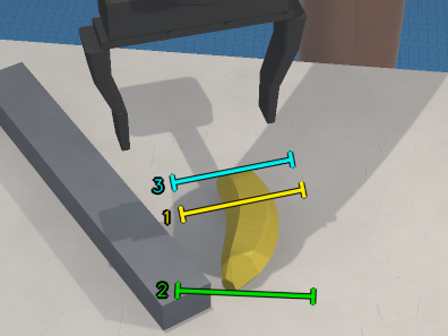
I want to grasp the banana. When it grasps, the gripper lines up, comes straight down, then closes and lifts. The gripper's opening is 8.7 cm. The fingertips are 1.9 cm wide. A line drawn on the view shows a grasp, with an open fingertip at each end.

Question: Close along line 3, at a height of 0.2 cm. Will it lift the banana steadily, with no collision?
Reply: No
